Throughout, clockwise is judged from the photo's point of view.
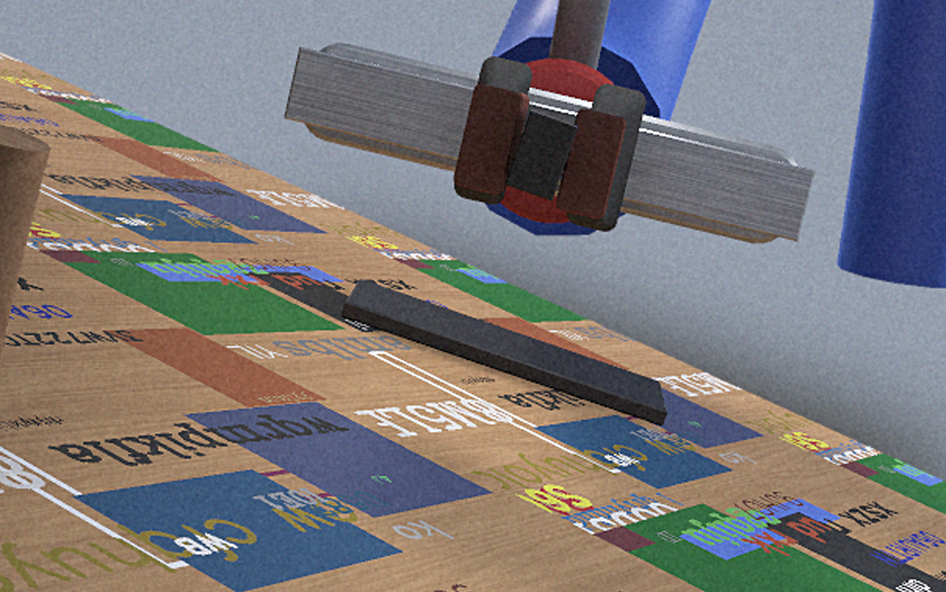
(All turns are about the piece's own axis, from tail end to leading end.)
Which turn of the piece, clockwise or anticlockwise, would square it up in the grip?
Anticlockwise
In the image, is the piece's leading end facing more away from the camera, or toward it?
Toward
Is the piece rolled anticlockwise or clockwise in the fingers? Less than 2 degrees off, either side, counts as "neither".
Clockwise
